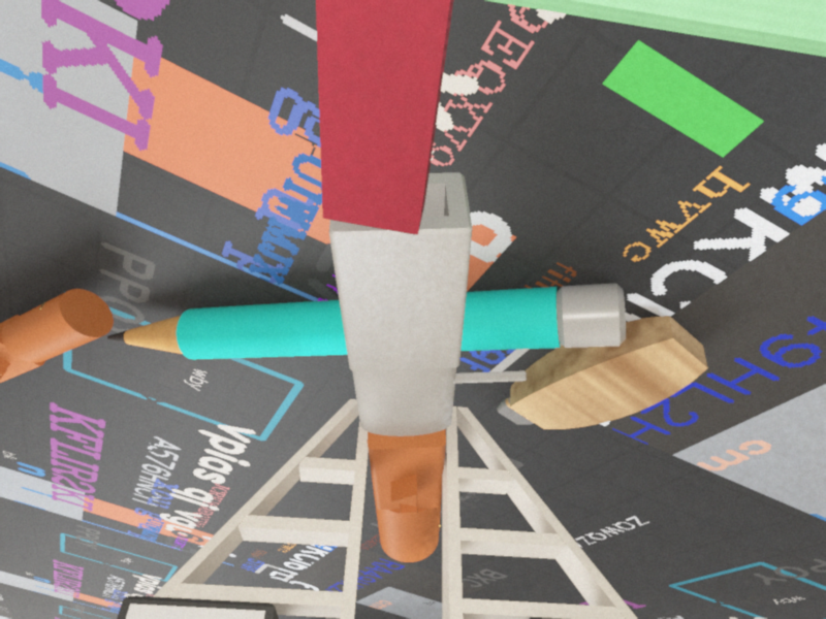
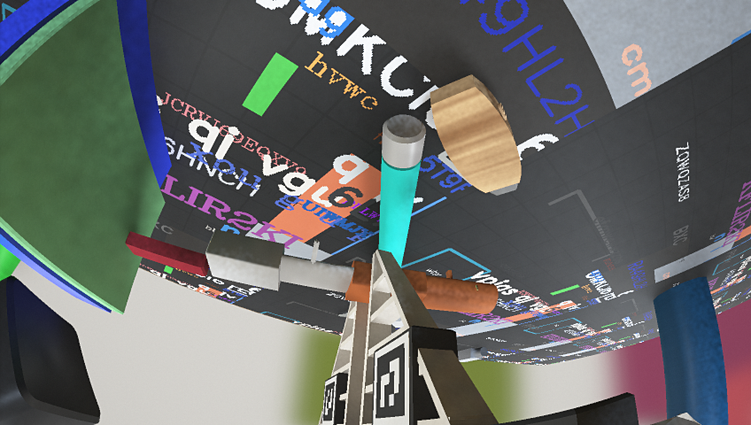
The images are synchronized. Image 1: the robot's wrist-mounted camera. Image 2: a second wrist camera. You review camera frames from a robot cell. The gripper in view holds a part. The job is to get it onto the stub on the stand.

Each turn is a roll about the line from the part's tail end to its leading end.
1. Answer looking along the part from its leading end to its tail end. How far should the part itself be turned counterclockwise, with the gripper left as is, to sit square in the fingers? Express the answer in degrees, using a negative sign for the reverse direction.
-4
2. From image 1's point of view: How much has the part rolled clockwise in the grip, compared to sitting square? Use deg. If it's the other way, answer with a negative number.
-4
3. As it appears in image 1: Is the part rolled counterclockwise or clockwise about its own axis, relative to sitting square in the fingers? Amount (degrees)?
counterclockwise, 4°
